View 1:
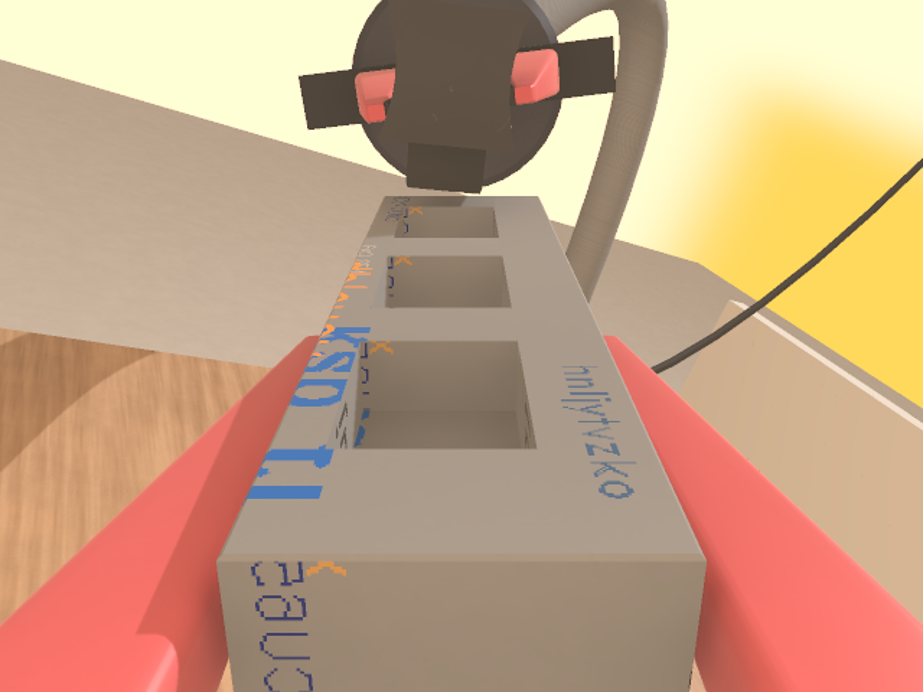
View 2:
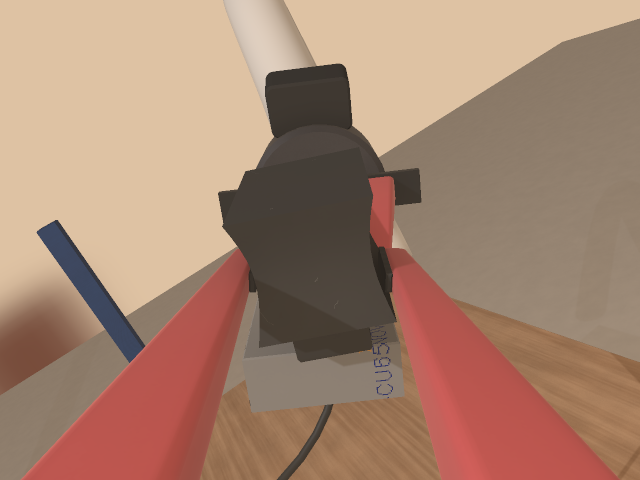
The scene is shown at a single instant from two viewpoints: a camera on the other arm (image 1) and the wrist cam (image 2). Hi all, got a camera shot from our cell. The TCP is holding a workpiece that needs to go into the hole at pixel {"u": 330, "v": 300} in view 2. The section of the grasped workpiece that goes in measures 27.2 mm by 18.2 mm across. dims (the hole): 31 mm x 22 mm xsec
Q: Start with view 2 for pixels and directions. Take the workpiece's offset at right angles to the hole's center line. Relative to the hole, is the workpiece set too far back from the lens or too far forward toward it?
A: Too far forward toward the lens, 24.9 mm.
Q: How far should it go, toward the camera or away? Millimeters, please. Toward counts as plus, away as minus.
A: -24.9 mm
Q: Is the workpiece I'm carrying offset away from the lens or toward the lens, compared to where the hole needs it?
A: It's offset toward the lens.
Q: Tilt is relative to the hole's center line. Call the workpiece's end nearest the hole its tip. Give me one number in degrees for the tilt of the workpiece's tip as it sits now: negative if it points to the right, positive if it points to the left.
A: -6°
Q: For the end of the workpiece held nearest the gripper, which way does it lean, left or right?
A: left
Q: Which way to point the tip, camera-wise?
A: Toward the camera.
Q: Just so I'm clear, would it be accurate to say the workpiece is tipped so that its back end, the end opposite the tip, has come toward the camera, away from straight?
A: Yes
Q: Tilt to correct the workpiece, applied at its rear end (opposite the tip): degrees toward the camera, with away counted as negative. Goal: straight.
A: -5°
